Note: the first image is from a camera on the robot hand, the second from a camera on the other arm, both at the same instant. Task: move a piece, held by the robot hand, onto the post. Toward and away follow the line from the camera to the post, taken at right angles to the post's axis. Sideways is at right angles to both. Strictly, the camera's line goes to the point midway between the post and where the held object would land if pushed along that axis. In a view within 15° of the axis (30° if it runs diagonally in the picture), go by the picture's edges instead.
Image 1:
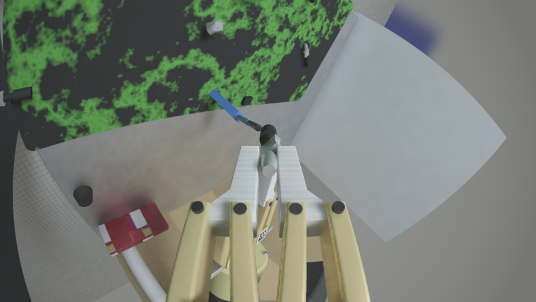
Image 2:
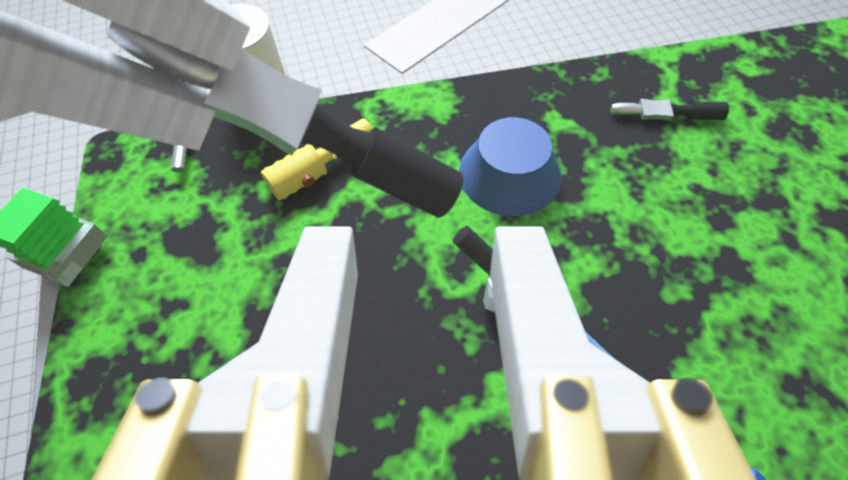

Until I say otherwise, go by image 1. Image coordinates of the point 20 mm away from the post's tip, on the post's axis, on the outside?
(264, 131)

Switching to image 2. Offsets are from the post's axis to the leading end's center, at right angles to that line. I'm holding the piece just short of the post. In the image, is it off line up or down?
up

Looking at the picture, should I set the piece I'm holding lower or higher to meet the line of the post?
lower

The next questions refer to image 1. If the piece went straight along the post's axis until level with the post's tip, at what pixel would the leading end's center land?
(265, 130)

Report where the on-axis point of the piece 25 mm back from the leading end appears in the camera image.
(268, 140)

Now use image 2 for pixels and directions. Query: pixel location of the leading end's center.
(449, 195)

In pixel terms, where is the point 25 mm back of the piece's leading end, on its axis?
(351, 145)

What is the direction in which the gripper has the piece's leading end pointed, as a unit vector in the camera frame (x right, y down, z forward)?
[0.85, 0.40, 0.35]

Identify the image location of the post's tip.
(460, 234)

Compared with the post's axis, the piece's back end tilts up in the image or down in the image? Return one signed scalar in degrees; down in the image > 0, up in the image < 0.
+15

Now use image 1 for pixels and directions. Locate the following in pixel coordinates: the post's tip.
(258, 128)

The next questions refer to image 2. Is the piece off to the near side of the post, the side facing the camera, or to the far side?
near

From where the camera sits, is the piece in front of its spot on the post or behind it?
in front

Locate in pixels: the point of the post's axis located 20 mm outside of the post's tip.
(401, 180)

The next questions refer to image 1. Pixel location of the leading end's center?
(268, 131)

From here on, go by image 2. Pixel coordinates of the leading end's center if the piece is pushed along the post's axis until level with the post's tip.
(478, 222)
